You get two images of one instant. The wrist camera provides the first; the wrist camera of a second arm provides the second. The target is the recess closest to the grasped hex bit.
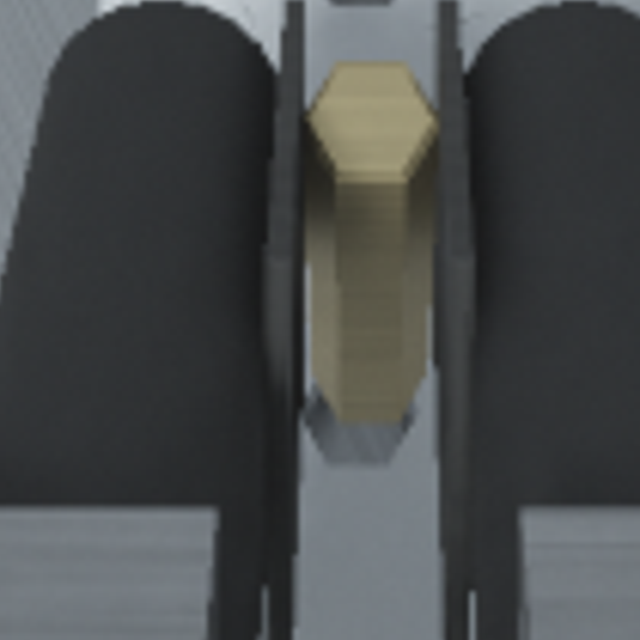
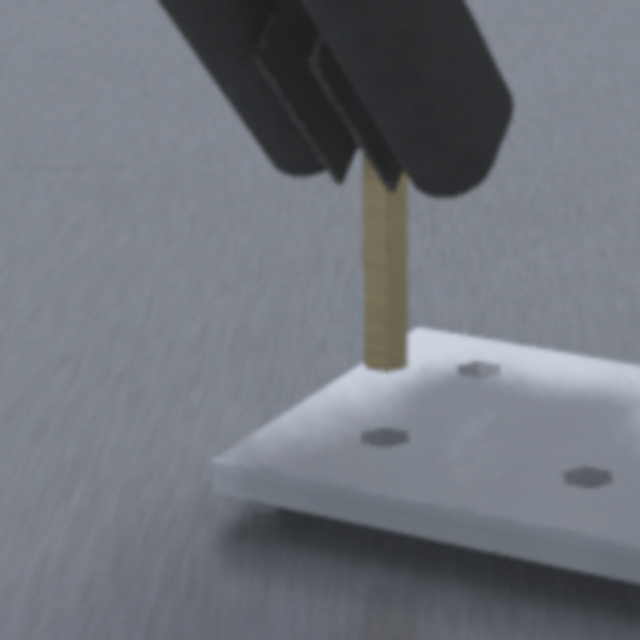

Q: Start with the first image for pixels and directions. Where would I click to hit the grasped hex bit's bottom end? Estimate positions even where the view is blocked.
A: [369, 374]
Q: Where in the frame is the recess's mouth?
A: [358, 410]
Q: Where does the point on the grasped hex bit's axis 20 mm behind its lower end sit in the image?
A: [370, 285]
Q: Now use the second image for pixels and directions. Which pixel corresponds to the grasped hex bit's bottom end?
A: [386, 365]
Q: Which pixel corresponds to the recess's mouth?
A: [384, 437]
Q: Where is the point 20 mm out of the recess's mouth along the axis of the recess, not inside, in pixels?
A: [383, 311]
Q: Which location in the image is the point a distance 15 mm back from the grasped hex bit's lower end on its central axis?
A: [385, 268]
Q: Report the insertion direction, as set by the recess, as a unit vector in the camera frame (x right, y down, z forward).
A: [-0.03, 0.94, 0.35]
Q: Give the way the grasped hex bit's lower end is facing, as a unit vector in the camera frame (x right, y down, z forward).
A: [-0.03, 0.94, 0.35]
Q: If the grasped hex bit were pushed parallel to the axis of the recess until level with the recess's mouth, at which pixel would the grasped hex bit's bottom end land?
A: [387, 439]
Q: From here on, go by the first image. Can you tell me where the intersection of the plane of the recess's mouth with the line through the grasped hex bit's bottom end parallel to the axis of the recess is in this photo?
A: [369, 421]
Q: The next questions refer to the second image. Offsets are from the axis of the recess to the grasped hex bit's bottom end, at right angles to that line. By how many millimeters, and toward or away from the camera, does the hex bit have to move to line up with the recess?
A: 1.0 mm away from the camera.
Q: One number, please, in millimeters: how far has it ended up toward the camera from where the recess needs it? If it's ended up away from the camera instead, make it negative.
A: +1.0 mm
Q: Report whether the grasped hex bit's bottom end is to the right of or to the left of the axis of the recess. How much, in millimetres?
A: 0.3 mm right
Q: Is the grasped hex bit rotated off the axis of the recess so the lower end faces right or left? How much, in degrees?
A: 0 degrees
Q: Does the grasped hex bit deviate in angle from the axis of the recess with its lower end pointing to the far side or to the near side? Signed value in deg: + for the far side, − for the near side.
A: 0
